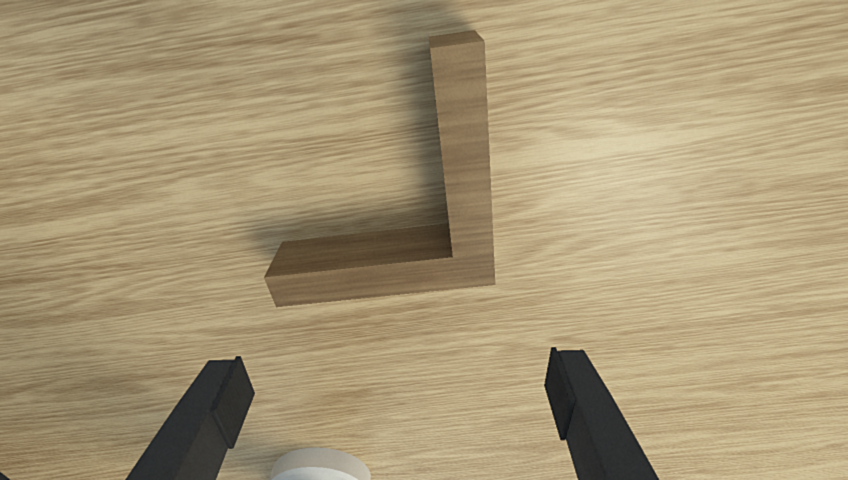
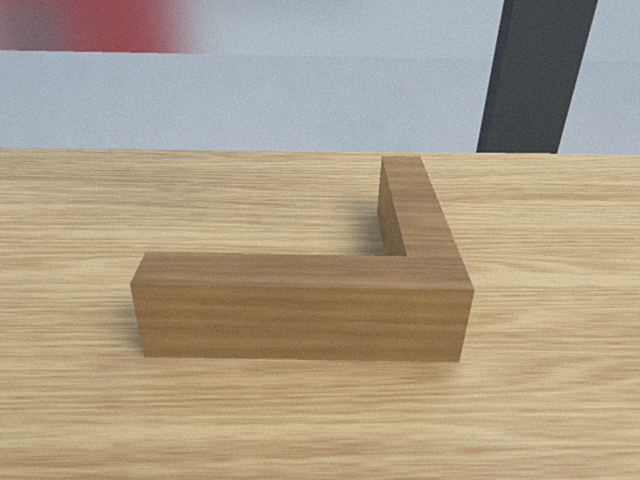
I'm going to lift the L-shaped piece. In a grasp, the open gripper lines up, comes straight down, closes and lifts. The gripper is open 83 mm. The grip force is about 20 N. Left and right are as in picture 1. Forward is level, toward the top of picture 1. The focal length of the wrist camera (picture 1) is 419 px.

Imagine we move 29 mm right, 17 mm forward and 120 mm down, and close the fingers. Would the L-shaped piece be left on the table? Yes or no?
No

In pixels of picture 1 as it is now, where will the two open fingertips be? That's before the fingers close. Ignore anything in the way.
(382, 156) and (549, 150)

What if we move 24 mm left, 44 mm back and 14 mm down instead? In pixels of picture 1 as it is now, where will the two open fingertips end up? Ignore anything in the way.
(224, 423) and (452, 417)

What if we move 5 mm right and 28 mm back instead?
(284, 433) and (549, 426)

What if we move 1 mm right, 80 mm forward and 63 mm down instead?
(262, 28) and (538, 18)

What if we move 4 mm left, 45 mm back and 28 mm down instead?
(288, 393) and (500, 387)

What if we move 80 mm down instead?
(312, 227) and (501, 221)

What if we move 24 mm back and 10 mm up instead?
(255, 456) and (542, 449)

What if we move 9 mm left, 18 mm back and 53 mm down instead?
(281, 299) and (485, 293)
